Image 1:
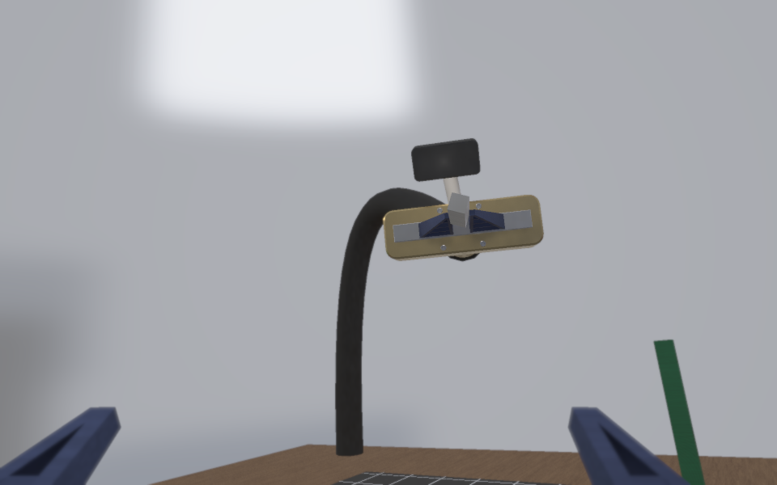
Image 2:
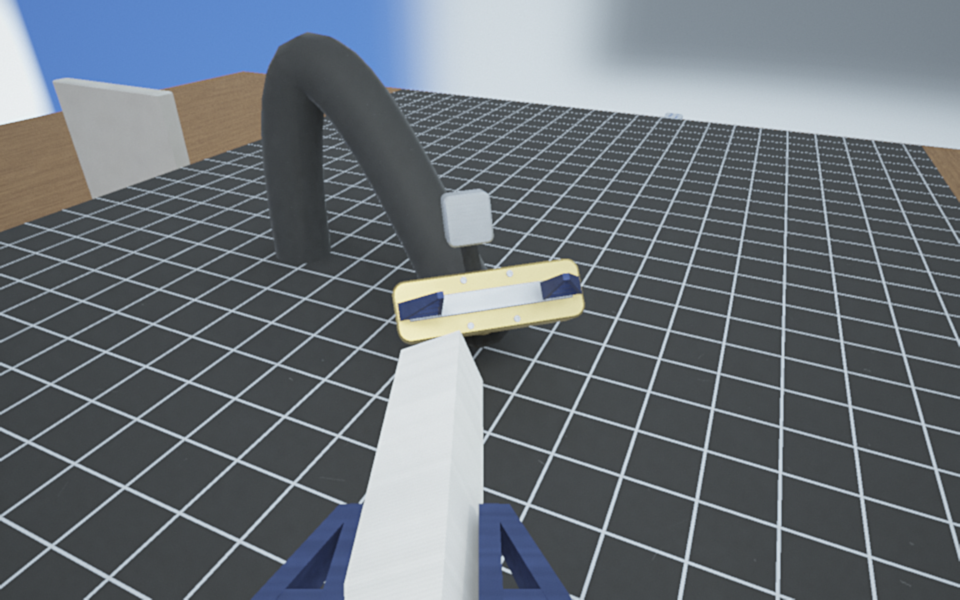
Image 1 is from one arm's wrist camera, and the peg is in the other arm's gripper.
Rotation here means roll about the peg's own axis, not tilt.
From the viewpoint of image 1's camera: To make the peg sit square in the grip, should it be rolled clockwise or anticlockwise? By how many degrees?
anticlockwise, 21.0 degrees
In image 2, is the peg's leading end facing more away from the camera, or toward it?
away
